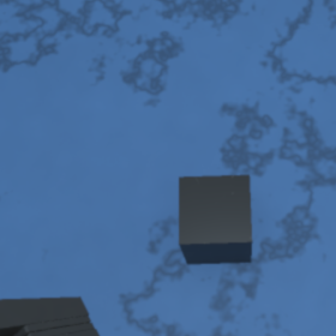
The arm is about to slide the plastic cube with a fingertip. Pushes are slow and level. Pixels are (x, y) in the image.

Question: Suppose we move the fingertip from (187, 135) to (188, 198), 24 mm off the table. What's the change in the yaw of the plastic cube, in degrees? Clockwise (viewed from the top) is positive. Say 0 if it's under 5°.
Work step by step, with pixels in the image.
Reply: In the image, it goes mostly down.
The center of mass is at (216, 221).
The push's line passes left of the center of mass.
Pushing down, left of the center of mass, turns it counterclockwise.
Answer: -27
